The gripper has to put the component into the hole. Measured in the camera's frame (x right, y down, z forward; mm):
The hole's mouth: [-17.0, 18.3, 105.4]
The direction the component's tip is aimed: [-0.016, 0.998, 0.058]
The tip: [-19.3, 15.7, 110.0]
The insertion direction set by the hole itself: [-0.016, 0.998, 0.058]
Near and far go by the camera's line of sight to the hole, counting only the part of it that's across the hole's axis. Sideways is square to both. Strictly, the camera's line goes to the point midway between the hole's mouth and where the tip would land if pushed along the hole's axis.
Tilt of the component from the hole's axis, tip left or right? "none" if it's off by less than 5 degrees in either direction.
none
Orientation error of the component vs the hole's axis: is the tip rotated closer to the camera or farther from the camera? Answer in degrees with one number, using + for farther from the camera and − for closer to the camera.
0
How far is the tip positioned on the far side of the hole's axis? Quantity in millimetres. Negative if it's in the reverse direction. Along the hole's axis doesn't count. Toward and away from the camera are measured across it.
5.0
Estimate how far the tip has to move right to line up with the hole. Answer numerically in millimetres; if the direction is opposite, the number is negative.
1.5
